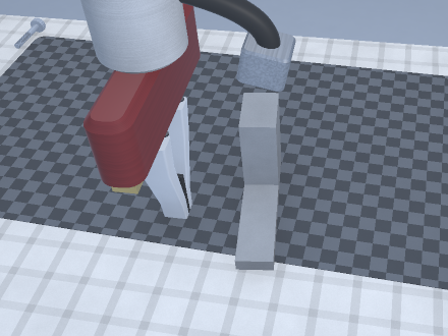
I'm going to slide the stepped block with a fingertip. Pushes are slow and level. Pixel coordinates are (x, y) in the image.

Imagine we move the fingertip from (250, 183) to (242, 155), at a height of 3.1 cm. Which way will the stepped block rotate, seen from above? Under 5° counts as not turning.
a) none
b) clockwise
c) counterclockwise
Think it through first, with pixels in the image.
In the image, it goes mostly up.
The center of mass is at (261, 160). Projected to the push's height, it's at (260, 156).
The push's line passes left of the center of mass.
Pushing up, left of the center of mass, turns it clockwise.
Answer: b
